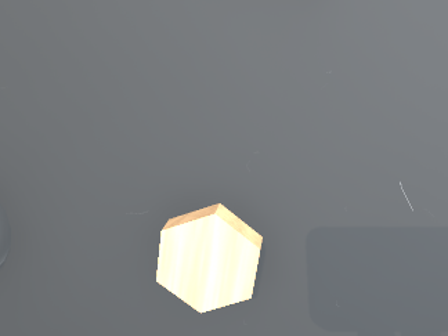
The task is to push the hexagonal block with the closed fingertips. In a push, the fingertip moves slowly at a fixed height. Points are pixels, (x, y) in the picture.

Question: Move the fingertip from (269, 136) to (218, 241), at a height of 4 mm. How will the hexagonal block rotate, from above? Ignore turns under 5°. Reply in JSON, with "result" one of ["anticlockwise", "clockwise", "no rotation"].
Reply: {"result": "no rotation"}
